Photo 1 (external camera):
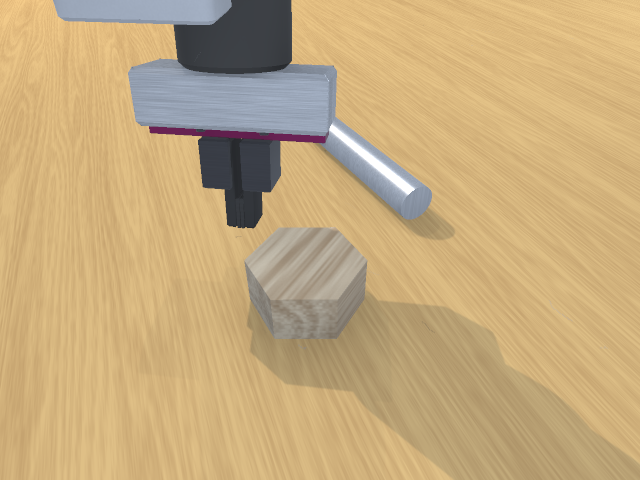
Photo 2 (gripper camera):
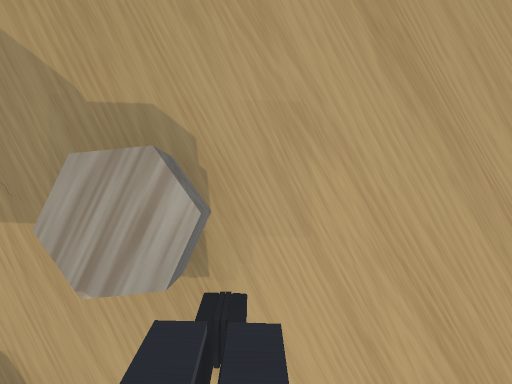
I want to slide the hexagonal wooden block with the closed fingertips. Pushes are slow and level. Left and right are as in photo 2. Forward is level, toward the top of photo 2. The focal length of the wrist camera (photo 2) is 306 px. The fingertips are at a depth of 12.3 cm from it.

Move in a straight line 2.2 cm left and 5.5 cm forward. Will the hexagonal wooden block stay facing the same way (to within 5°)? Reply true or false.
false

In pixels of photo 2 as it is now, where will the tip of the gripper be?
(172, 176)

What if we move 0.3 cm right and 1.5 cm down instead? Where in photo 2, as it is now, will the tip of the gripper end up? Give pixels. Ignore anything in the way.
(235, 300)
